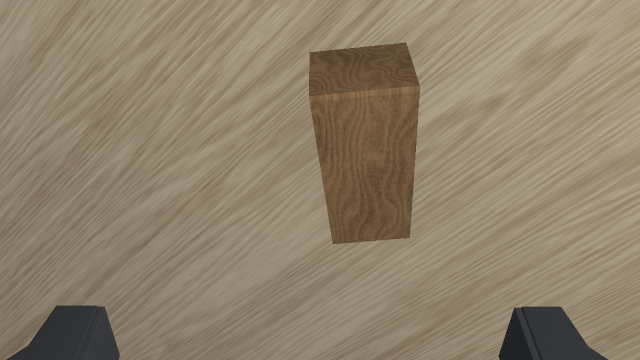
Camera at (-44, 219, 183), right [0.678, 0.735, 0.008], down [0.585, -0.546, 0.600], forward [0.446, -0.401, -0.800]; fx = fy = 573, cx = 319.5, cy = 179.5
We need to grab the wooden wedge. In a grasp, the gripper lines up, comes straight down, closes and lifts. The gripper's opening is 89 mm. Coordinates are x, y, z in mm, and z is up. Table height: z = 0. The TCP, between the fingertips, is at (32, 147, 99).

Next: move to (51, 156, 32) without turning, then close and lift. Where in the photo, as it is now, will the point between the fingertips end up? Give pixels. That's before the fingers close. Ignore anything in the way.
(372, 179)

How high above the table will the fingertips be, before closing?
32 mm

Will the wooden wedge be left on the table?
Yes

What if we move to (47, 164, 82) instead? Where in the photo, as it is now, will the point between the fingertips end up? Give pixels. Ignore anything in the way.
(400, 273)

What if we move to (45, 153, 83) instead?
(364, 292)

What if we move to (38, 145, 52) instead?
(320, 215)

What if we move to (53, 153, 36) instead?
(369, 195)
